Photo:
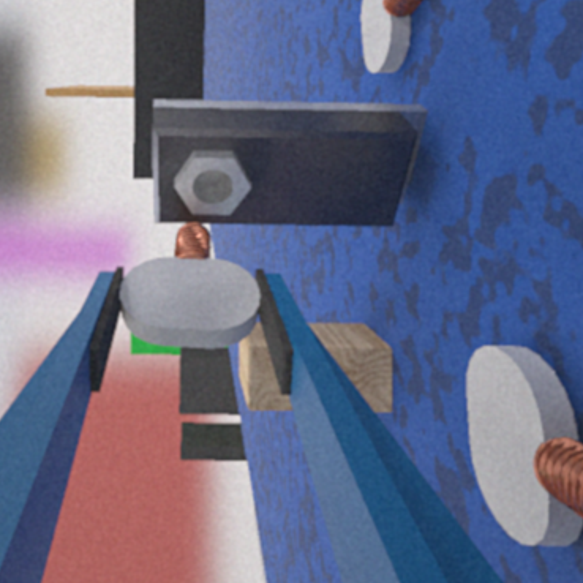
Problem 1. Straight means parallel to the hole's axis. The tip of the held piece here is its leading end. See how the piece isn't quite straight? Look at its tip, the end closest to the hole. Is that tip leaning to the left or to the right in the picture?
Right
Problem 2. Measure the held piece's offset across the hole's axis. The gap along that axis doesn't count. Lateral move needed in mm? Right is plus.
5.7 mm
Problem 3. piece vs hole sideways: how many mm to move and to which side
5.7 mm, right
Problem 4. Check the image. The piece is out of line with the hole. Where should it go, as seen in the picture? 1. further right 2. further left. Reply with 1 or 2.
1
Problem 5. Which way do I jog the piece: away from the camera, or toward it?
toward
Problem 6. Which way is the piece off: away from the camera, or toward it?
away
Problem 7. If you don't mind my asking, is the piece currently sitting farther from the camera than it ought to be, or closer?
farther
